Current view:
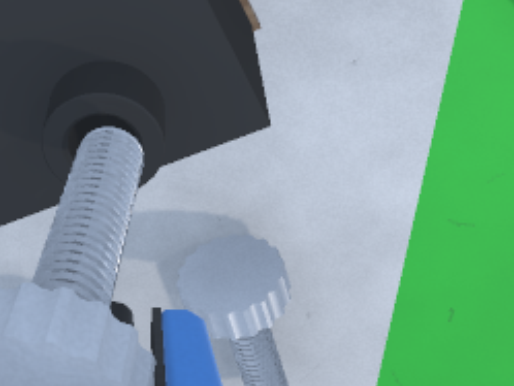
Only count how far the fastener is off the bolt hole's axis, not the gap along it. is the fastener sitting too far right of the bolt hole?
yes
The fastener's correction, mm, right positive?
-1.8 mm
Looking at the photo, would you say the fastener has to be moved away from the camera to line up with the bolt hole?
Yes
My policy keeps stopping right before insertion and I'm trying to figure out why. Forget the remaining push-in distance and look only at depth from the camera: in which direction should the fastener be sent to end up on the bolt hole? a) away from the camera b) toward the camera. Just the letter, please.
a
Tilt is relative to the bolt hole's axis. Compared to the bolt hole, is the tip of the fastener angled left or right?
Right.
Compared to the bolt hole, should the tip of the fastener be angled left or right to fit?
Left.
